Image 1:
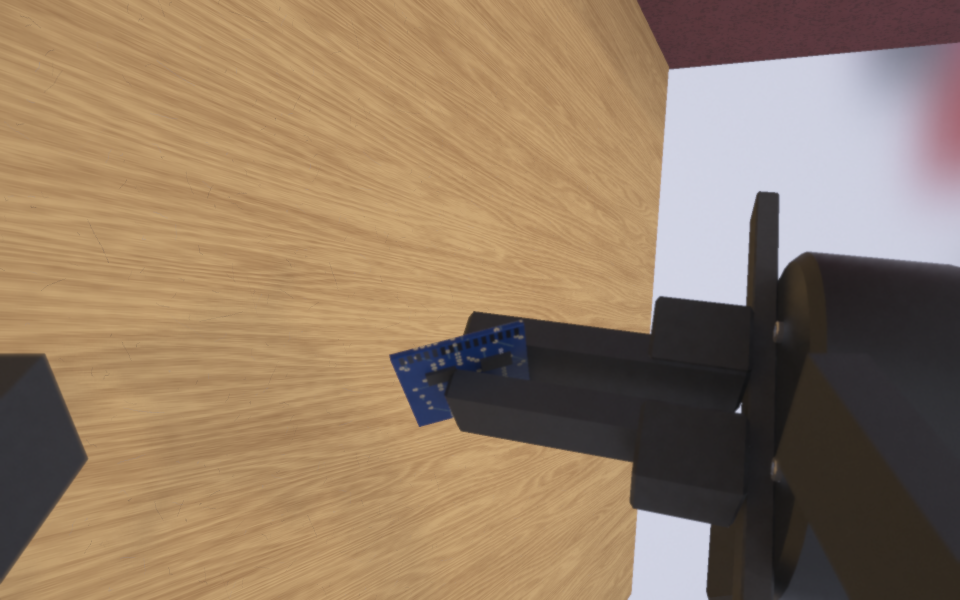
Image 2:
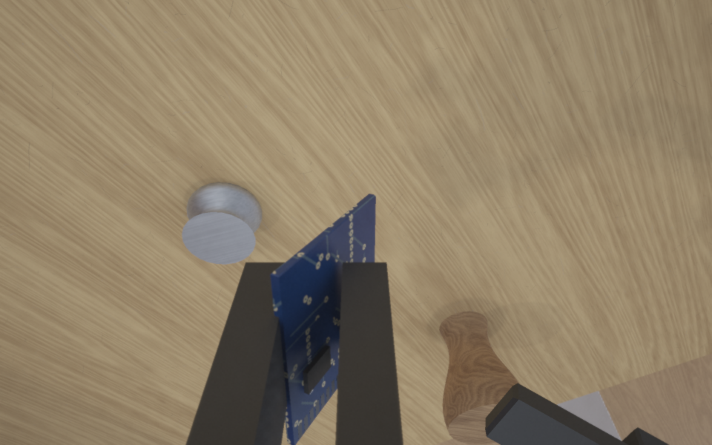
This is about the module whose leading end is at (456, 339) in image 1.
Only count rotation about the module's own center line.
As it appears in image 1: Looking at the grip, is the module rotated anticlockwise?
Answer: yes

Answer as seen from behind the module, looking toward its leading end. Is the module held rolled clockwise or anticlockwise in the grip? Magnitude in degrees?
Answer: clockwise, 28°
